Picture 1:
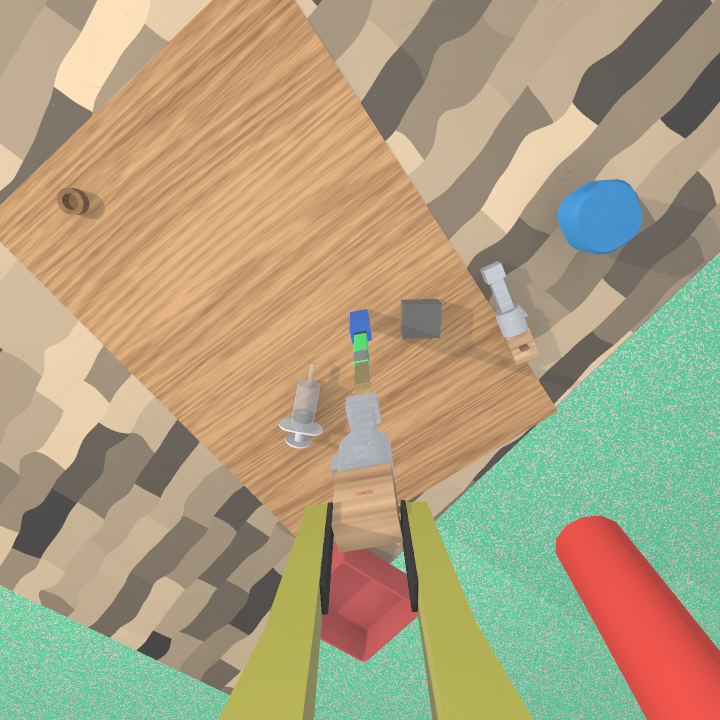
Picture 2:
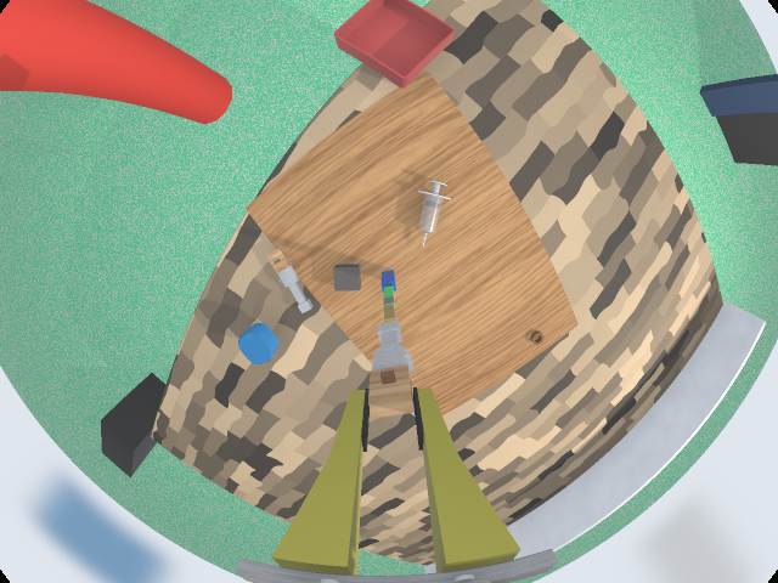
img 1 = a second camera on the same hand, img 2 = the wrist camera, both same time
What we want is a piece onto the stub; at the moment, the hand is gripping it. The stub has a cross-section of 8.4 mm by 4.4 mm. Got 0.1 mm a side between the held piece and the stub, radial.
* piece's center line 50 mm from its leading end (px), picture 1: (365, 460)
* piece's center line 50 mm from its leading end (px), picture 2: (390, 364)
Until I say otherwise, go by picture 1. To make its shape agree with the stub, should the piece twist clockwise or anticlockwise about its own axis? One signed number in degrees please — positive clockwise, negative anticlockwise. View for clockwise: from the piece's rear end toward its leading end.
0
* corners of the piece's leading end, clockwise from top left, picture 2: (377, 324), (398, 320), (401, 334), (381, 338)
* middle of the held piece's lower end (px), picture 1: (363, 404)
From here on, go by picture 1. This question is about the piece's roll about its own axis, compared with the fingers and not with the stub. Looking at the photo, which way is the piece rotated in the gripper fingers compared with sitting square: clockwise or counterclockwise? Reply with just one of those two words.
counterclockwise
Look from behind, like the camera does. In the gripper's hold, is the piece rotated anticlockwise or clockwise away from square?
It's rotated anticlockwise by 10 degrees.
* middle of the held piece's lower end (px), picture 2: (389, 329)
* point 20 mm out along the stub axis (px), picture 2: (389, 331)
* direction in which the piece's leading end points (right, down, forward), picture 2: [-0.01, -0.30, 0.95]
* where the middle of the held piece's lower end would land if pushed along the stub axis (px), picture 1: (362, 389)
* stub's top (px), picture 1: (362, 387)
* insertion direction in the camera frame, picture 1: [-0.02, -0.34, 0.94]
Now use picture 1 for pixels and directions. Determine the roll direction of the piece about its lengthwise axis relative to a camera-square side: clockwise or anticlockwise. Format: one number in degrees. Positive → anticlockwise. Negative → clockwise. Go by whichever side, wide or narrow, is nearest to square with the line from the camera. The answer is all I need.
+9
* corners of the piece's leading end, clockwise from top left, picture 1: (345, 396), (376, 391), (380, 411), (350, 417)
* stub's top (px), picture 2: (389, 321)
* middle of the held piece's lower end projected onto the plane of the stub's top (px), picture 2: (389, 319)
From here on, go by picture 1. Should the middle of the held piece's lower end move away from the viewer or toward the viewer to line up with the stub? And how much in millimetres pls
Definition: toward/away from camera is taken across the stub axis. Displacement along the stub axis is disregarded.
toward, 1.2 mm
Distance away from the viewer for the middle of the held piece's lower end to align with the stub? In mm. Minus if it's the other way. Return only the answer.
-1.2
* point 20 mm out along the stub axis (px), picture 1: (363, 403)
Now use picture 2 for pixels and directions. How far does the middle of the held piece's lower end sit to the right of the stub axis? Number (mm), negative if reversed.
+0.1
